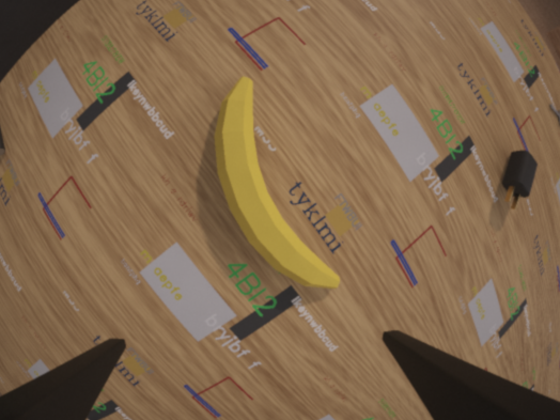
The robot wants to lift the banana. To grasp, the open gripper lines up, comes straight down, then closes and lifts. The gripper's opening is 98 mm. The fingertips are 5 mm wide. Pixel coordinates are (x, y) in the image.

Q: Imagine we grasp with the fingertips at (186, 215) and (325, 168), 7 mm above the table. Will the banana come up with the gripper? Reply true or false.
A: true
